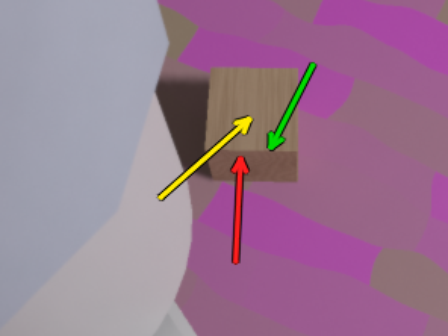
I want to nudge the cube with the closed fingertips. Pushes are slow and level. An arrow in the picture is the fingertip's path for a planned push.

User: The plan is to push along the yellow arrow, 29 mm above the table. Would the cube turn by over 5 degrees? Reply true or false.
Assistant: false
